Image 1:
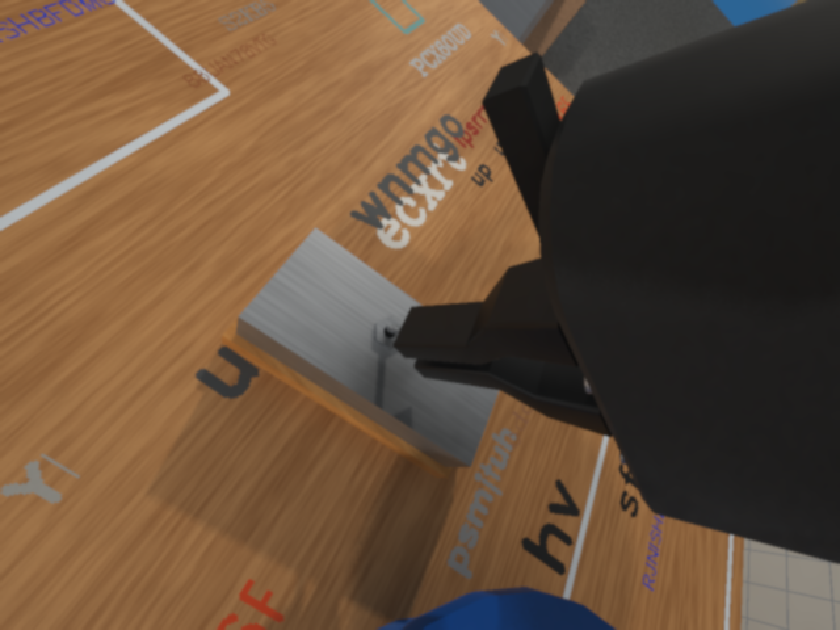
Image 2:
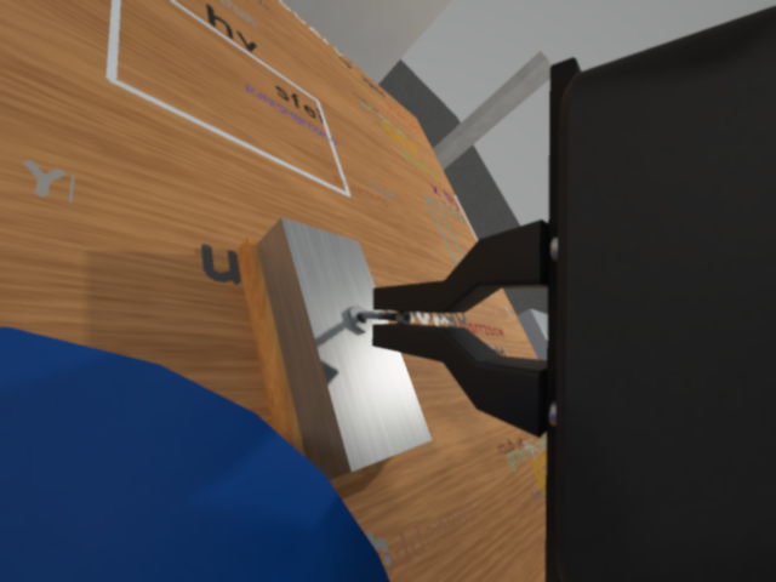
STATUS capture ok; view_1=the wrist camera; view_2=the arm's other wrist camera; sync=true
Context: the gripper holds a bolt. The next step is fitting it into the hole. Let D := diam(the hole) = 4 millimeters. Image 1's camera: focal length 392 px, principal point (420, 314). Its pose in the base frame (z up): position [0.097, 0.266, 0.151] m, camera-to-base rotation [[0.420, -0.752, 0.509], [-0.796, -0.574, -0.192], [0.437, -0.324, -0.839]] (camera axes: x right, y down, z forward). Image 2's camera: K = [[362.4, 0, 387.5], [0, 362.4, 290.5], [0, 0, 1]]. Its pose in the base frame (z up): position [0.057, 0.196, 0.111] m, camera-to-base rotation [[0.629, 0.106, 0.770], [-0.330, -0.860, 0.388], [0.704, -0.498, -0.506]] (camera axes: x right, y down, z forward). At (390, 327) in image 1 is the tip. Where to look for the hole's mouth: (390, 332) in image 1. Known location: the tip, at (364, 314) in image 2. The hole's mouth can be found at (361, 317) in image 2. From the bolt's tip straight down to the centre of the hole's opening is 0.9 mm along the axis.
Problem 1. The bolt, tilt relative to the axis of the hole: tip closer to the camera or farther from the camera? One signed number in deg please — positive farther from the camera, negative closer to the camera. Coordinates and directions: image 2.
26
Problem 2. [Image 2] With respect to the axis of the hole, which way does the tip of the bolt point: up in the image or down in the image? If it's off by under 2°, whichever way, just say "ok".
Up
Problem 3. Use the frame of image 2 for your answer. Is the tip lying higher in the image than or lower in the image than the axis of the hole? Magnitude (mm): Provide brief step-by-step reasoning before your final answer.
Tip at (364, 314), hole at (361, 317)
Gap along the axis ≈ 0.9 mm
Pushed straight in, it lands at (363, 315)
Its miss has a component of 1.1 px up in the image
Scale that way ≈ 2.62 px/mm
Offset = 1.1 / 2.62 = 0.4 mm
Answer: Higher, 0.4 mm
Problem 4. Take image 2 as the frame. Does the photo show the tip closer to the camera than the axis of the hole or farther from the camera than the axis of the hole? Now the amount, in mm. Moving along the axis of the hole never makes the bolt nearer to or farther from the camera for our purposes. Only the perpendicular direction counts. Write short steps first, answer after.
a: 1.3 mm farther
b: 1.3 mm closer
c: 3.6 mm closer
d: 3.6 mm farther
Image 2: tip at (364, 314), hole at (361, 317)
Image 1: tip at (390, 327), hole at (390, 332)
Let g be the gap along the axis, d the offset away from image 2's camera, and s the offset downward in image 2
s ≈ -0.4 mm
In image 2 it looks 1.5 mm out along the axis: 0.81 g + 0.59 d = 1.5
In image 1 it looks -1.2 mm across the axis (down is positive): -0.71 d + 0.71 s = -1.2
Solving: g = 0.9 mm, d = 1.3 mm
Answer: a
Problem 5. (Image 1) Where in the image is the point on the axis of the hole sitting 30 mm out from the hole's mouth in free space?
(429, 302)
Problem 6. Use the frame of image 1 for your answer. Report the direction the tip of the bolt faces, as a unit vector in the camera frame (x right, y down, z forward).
[-0.67, -0.18, 0.72]
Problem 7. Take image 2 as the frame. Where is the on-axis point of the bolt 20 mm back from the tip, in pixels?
(398, 317)
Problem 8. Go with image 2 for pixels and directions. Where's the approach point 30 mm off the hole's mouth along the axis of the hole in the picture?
(421, 276)
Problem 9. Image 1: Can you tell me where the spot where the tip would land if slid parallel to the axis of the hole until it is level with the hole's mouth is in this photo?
(389, 328)
